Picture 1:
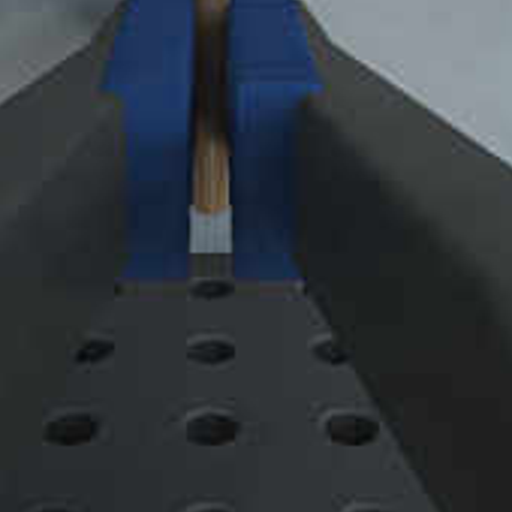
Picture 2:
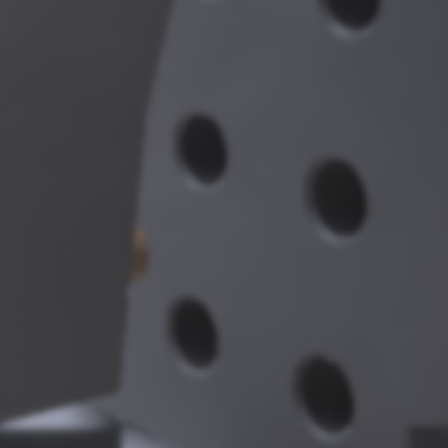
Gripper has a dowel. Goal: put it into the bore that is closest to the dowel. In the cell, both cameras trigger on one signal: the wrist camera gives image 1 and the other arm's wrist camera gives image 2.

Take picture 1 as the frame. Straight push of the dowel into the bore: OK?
Yes. It's lined up and straight, so slide it straight in.
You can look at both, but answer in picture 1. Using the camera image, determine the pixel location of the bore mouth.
[210, 348]
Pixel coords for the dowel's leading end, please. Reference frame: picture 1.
[210, 207]
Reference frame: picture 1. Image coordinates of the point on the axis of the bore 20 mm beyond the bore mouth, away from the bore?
[210, 233]
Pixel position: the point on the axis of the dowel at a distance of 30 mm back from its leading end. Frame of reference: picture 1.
[210, 16]
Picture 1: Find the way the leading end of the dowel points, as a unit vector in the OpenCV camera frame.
[0.00, 0.96, 0.29]
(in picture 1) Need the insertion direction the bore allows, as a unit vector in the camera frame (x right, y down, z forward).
[0.00, 0.96, 0.29]
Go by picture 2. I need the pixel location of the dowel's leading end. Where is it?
[129, 251]
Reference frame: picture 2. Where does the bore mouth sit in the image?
[335, 199]
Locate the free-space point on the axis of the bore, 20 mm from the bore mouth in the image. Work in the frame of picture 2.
[165, 236]
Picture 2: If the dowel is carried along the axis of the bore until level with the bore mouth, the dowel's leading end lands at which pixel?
[335, 206]
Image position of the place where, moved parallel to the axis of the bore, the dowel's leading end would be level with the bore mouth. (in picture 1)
[210, 346]
